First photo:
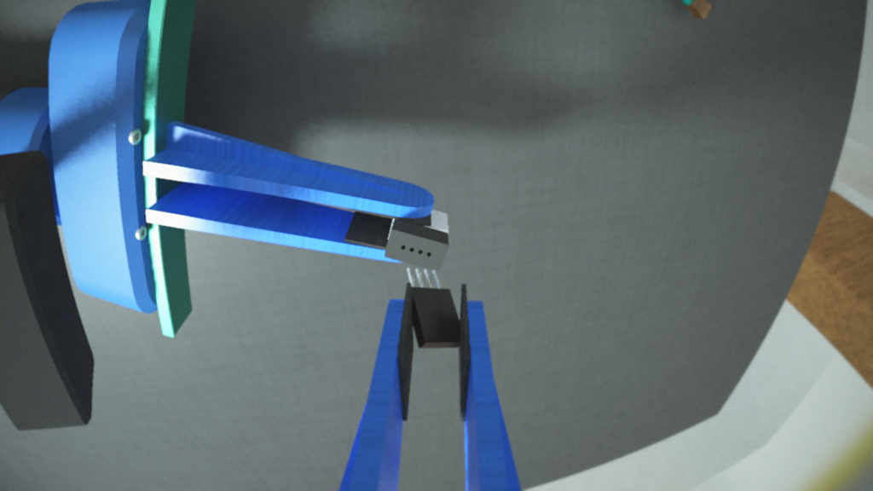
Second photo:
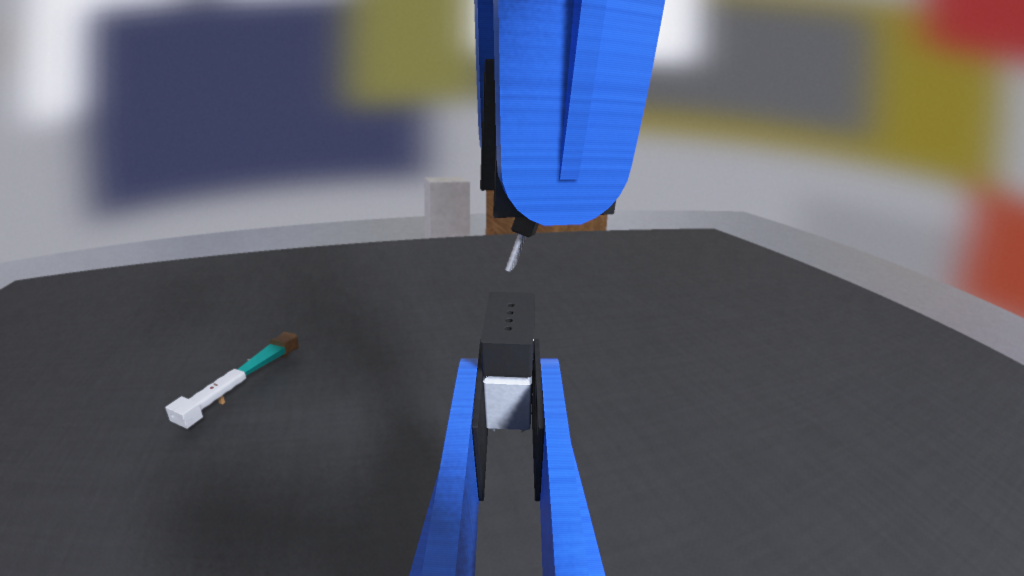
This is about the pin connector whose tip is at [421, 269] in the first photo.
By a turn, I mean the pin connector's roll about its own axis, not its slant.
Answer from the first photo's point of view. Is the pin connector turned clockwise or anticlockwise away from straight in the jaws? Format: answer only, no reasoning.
Clockwise
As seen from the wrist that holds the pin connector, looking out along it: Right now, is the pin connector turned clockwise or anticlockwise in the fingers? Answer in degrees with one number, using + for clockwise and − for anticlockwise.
27
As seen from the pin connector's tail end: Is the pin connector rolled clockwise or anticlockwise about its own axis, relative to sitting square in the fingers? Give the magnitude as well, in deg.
27° clockwise
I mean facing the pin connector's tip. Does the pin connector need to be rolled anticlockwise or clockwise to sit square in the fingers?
Clockwise
